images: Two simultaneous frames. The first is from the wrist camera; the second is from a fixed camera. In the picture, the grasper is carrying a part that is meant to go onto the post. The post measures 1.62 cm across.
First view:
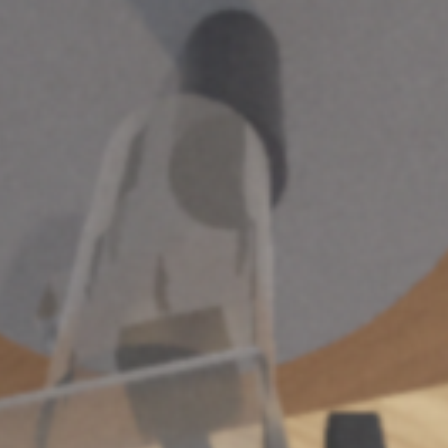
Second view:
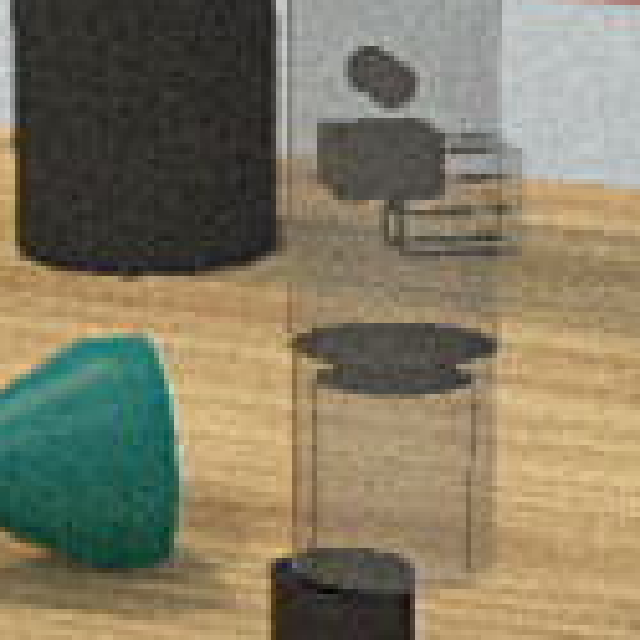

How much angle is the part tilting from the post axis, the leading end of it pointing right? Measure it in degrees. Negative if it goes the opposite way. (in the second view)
0

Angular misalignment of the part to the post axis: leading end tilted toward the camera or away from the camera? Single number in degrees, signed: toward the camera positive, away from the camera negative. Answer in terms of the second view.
2

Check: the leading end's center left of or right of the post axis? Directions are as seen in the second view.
right

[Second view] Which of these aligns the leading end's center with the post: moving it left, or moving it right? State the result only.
left
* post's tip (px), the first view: [227, 173]
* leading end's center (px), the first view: [185, 176]
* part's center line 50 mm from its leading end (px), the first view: [165, 355]
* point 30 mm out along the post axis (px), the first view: [224, 261]
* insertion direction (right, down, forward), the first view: [0.03, -0.55, 0.84]
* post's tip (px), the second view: [341, 569]
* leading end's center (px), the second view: [392, 564]
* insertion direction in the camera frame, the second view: [0.01, 0.99, 0.15]
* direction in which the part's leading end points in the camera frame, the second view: [0.00, 0.99, 0.12]
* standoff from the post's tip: 0.5 mm
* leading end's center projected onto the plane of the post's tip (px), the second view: [392, 569]
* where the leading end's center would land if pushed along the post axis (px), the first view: [185, 174]
